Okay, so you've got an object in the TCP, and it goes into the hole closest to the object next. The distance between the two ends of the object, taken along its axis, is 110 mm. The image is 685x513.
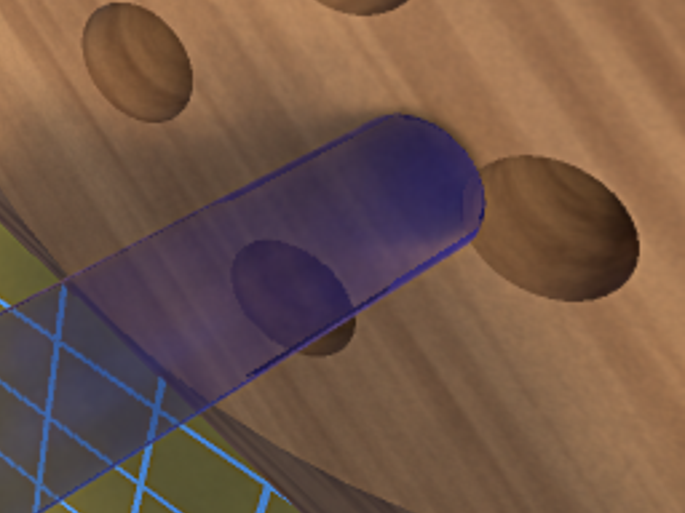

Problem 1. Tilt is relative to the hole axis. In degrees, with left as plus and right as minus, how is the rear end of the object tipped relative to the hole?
+9°

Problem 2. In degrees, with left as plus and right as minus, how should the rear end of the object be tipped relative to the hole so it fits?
-9°

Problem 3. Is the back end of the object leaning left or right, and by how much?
Left, 9°

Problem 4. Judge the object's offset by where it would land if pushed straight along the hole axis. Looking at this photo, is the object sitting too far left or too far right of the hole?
It's sitting too far left.

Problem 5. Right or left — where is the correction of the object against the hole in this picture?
Right

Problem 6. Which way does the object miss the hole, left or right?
left

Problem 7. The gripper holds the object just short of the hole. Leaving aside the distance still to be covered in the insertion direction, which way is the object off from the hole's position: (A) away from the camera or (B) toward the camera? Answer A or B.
A

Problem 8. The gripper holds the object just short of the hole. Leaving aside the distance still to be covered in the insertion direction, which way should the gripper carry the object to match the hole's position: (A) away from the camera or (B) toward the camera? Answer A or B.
B
